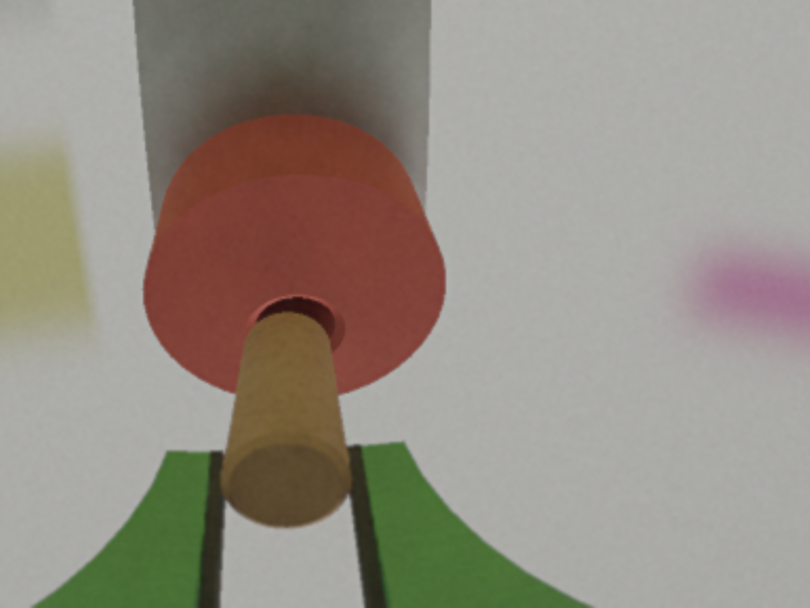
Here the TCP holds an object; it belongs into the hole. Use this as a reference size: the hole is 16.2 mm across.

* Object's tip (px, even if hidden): (287, 348)
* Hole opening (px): (295, 332)
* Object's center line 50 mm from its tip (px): (286, 483)
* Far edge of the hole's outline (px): (297, 359)
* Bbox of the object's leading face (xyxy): [250, 316, 324, 379]
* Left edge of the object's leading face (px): (250, 349)
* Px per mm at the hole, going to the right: 5.0
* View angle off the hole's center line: 41°
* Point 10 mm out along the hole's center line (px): (297, 363)
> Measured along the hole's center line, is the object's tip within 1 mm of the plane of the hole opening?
No
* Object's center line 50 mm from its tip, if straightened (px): (298, 565)
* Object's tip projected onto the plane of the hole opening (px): (285, 317)
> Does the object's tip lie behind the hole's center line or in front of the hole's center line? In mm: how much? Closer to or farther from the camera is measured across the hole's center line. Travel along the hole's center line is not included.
In front, 4 mm
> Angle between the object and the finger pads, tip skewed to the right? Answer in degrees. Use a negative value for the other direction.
1
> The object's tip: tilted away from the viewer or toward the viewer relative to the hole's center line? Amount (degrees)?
Away, 20°
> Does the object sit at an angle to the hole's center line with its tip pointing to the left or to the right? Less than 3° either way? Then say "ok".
ok
